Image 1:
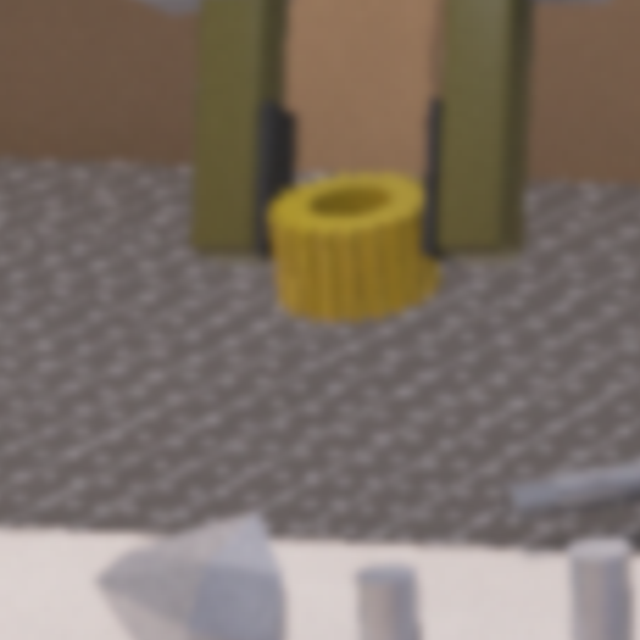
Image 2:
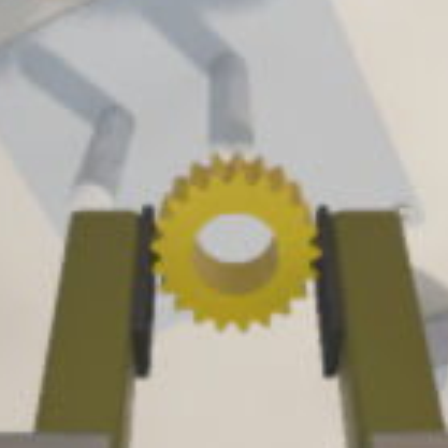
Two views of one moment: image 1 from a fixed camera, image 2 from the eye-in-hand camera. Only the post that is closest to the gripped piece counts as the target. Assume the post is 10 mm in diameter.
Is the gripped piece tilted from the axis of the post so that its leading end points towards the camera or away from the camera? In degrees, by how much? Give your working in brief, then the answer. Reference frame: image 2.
If it were straight, the gripped piece would be seen about 27° from end-on
It's seen about 18° from end-on
Its tail end leans 27 - 18 = 9° towards the camera, so its leading end points away from the camera
Final answer: away, 9°
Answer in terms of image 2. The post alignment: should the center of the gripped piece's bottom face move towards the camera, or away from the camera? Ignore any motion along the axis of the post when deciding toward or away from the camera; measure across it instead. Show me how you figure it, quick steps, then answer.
Image 2: leading end at (234, 225), post at (231, 140)
Image 1: leading end at (360, 290), post at (385, 572)
Let g be the gap along the axis, d the offset away from image 2's camera, and s the offset to the right in image 2
s ≈ 0.1 mm
In image 2 it looks 13.6 mm out along the axis: 0.36 g + 0.93 d = 13.6
In image 1 it looks 42.1 mm out along the axis: 0.95 g + 0.29 d + 0.09 s = 42.1
Solving: g = 45.2 mm, d = -2.9 mm
Final answer: away
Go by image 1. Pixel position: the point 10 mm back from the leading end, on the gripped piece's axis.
(353, 227)
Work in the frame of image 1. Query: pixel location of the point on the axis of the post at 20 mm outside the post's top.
(377, 448)
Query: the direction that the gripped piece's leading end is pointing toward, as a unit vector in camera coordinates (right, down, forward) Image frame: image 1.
[0.12, 0.84, 0.53]
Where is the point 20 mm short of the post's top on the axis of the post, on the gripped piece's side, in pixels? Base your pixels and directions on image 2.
(232, 178)
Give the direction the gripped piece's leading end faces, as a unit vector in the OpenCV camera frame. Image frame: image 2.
[0.01, -0.26, 0.97]
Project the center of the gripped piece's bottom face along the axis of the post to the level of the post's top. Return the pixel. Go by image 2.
(231, 129)
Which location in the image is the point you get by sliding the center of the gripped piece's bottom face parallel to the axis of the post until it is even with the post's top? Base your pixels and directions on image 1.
(381, 578)
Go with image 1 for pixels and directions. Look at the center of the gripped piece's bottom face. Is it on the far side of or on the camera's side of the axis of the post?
camera's side
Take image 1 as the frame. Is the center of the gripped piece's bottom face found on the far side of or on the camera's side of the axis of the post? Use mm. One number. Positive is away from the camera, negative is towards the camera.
-2.5
